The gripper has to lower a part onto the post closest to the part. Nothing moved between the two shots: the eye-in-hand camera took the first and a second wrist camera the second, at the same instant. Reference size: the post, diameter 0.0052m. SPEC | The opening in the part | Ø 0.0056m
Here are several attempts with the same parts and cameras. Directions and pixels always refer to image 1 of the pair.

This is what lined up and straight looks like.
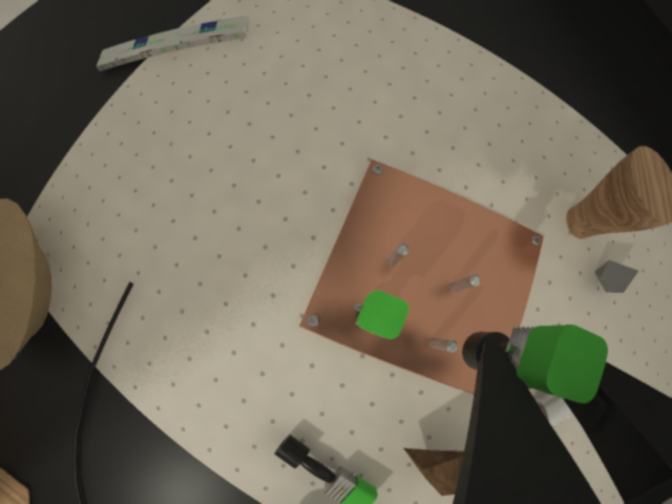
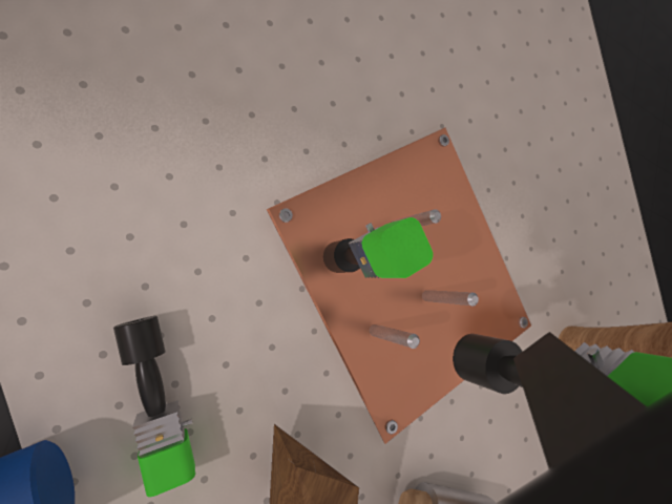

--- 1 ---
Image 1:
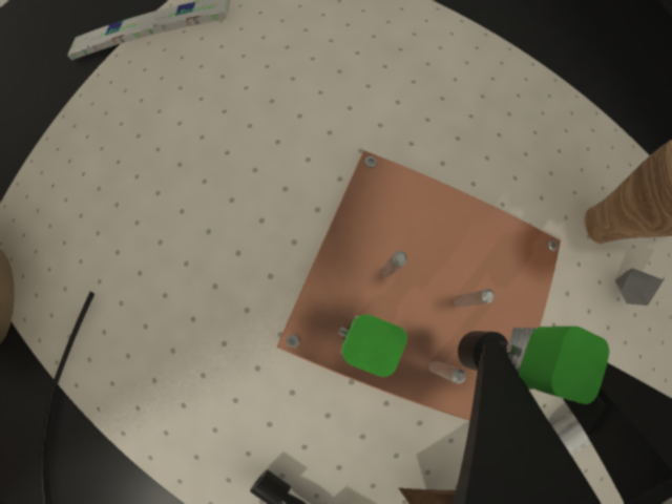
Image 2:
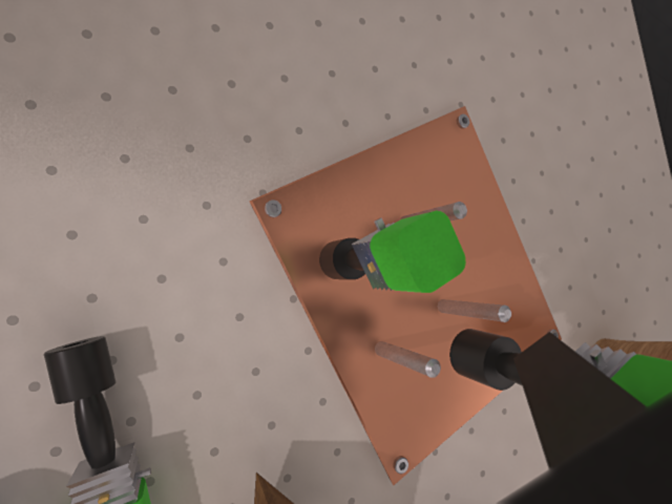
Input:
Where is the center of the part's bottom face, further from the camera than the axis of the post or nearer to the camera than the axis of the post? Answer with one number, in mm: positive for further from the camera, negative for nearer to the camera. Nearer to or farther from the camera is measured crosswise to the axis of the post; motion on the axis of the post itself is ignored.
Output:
1.3

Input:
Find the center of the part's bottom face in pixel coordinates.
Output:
(474, 350)

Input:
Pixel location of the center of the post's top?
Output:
(460, 376)
